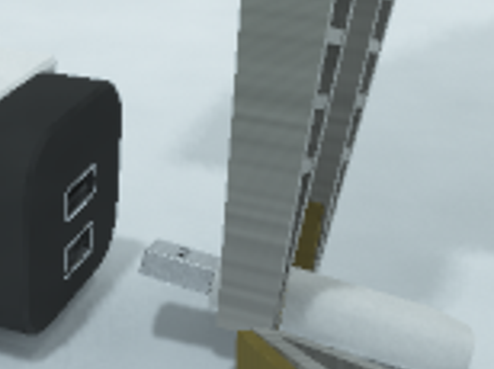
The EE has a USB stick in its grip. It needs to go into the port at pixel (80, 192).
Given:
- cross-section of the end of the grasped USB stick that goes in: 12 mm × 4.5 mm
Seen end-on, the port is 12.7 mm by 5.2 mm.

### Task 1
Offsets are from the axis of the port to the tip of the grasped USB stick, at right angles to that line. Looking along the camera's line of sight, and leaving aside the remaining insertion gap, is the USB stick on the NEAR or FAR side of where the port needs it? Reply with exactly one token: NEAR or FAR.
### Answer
FAR
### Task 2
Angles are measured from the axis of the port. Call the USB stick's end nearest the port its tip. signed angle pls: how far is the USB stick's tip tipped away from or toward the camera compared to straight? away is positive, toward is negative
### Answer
-9°
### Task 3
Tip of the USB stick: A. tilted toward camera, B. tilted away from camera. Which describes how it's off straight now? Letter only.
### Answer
A
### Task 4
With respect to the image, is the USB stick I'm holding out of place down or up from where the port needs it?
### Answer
down
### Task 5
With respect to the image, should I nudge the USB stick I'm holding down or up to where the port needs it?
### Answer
up
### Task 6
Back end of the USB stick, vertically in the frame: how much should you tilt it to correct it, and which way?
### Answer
5°, up
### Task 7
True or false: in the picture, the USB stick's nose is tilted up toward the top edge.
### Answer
True
